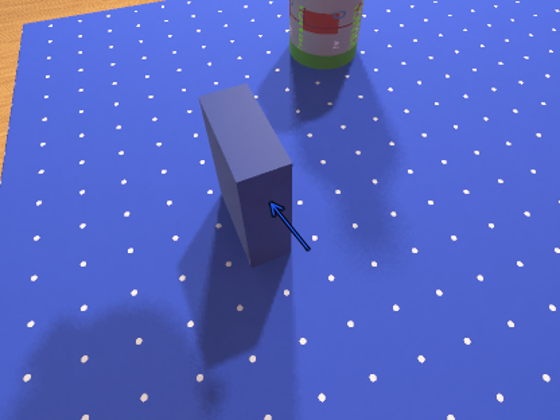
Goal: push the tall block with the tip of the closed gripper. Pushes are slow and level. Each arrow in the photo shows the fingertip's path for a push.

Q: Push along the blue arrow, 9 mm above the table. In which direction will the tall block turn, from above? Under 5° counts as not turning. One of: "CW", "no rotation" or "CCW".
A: no rotation
